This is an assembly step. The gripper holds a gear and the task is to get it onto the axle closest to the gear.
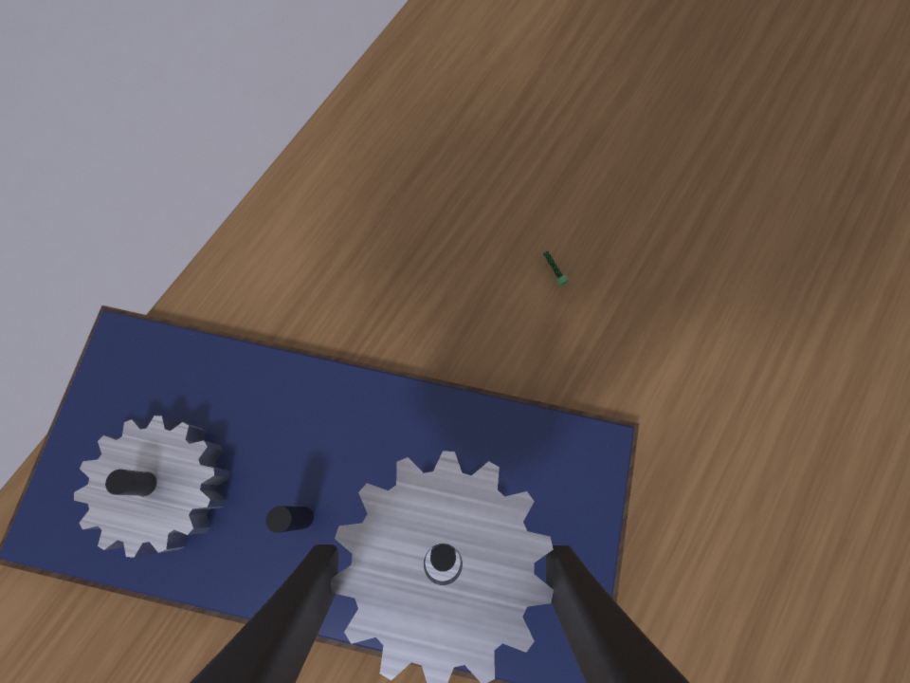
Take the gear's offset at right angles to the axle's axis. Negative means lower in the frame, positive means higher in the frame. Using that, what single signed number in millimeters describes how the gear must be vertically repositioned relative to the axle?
-3 mm
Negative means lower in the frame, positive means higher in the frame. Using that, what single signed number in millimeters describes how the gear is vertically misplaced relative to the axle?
+3 mm
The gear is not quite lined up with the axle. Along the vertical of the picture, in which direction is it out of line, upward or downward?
Upward
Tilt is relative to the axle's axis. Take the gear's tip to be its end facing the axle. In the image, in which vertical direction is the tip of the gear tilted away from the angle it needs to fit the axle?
Down
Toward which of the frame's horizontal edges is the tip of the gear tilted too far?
Toward the bottom edge
